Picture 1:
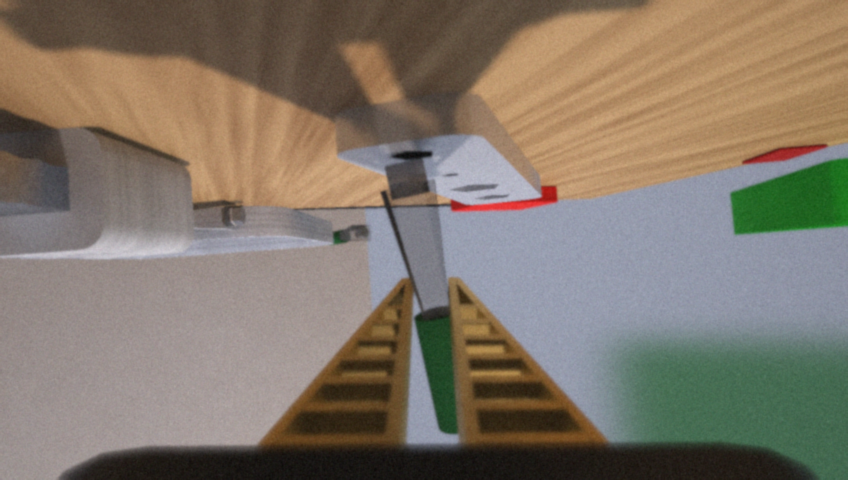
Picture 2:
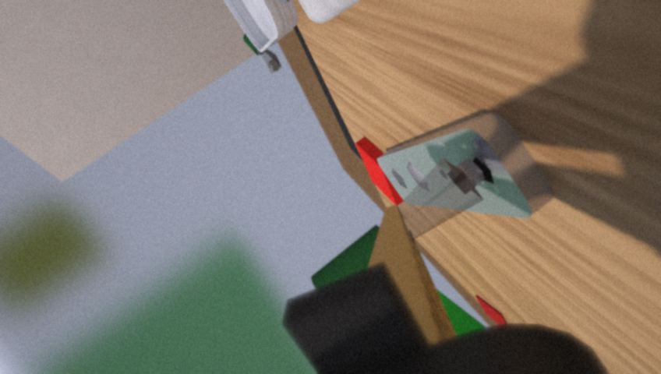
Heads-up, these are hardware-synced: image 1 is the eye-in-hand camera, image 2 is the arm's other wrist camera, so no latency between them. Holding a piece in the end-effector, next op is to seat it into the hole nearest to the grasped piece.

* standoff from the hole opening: 2 mm
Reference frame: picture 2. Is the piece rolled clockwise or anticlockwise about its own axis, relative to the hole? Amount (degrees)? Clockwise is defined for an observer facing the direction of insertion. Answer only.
clockwise, 16°
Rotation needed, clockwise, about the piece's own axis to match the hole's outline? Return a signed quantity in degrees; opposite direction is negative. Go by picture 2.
-16
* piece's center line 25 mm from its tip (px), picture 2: (421, 210)
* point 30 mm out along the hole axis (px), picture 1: (421, 269)
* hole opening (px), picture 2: (482, 170)
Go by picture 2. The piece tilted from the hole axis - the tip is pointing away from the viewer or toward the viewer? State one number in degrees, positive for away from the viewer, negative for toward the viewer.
-12
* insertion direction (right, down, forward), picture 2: [0.81, -0.58, 0.09]
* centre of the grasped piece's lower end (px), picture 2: (475, 167)
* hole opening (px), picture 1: (412, 155)
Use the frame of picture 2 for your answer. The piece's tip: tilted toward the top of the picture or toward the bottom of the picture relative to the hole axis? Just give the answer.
up
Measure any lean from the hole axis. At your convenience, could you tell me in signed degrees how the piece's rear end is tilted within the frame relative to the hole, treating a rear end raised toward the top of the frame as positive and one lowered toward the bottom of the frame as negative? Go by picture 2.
-2°
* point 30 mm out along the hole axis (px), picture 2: (417, 218)
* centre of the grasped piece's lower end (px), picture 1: (403, 162)
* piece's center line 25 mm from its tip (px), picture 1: (423, 253)
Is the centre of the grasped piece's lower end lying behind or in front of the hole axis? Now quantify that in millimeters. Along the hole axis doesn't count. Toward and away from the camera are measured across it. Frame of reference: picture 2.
in front, 1 mm
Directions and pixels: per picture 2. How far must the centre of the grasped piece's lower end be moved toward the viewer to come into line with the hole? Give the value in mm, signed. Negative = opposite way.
-1
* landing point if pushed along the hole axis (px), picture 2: (479, 165)
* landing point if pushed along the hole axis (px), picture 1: (403, 156)
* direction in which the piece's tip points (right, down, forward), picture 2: [0.77, -0.63, -0.11]
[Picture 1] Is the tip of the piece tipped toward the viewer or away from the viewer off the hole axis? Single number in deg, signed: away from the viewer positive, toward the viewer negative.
-9
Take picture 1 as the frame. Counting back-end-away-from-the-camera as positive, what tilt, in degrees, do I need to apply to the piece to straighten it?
-9 degrees
